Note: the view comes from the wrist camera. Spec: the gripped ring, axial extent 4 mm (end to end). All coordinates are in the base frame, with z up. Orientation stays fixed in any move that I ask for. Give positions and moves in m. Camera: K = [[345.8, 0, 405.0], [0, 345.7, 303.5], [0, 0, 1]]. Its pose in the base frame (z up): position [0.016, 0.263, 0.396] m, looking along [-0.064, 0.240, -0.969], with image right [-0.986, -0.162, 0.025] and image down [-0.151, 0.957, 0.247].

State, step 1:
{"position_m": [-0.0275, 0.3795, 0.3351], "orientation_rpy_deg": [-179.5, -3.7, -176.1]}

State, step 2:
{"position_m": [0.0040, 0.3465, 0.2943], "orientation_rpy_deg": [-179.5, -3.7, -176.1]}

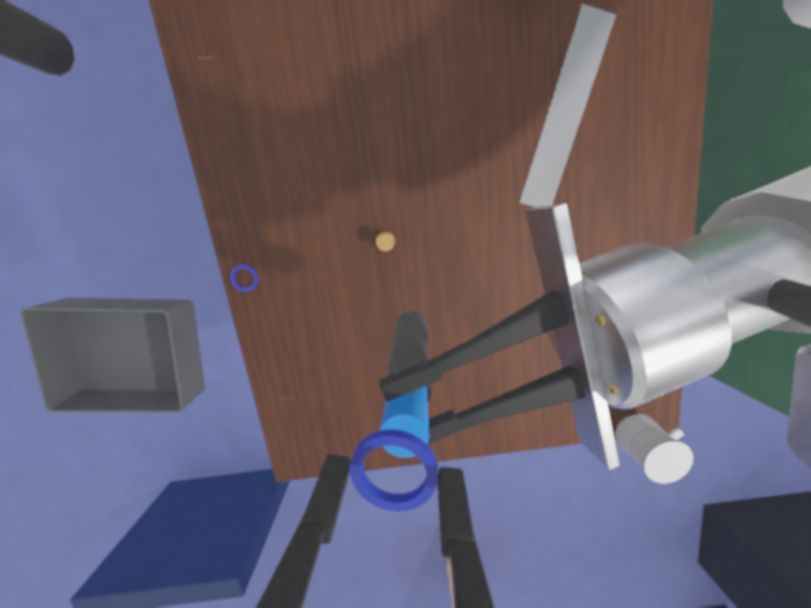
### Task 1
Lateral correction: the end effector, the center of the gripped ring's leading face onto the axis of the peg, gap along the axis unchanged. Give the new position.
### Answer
[0.0016, 0.3464, 0.2945]
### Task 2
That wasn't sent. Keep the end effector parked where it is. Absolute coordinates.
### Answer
[0.0040, 0.3465, 0.2943]
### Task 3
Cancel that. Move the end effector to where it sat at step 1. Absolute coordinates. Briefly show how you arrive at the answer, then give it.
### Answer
Now at [0.0040, 0.3465, 0.2943]
Move by [-0.0315, 0.0330, 0.0408]
x: 0.0040 - 0.0315 = -0.0275
y: 0.3465 + 0.0330 = 0.3795
z: 0.2943 + 0.0408 = 0.3351
So: [-0.0275, 0.3795, 0.3351]
